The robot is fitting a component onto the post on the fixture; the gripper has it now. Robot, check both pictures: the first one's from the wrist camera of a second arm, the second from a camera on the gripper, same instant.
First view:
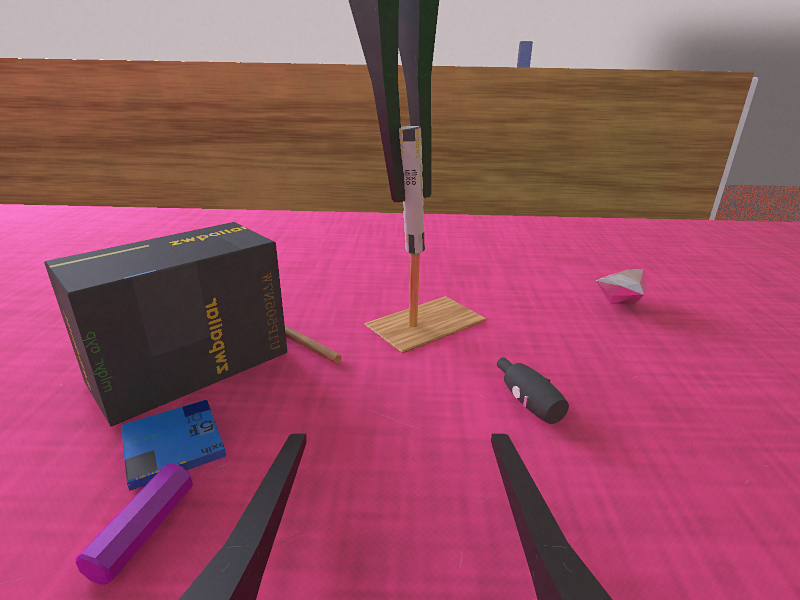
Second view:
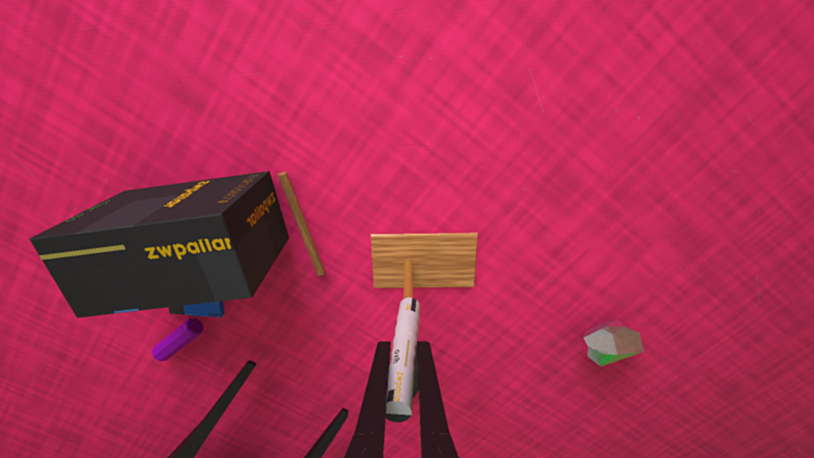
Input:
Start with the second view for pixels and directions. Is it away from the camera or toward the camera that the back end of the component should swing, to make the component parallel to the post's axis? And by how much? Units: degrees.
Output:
0 deg

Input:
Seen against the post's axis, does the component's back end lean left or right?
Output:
Left

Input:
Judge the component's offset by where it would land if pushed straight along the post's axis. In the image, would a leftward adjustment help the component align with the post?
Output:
Yes

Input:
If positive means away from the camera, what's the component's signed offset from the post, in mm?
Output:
-1 mm

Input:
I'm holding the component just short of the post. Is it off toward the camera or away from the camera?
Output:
It's off toward the camera.
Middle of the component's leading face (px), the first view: (415,250)
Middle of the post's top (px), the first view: (415,254)
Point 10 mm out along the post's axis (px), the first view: (415,238)
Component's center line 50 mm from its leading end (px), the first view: (411,163)
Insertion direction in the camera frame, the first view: [-0.02, 0.90, 0.44]
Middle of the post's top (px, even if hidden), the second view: (408,304)
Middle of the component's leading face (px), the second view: (410,305)
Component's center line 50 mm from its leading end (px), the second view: (401,375)
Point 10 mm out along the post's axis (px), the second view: (408,316)
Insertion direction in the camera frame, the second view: [0.00, -0.42, 0.91]
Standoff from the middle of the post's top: 2 mm
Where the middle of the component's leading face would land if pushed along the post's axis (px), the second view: (410,303)
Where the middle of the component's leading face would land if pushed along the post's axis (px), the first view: (415,253)

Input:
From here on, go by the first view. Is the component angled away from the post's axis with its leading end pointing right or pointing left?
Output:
Right

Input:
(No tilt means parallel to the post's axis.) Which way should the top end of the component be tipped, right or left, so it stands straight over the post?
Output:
It should be tipped right.
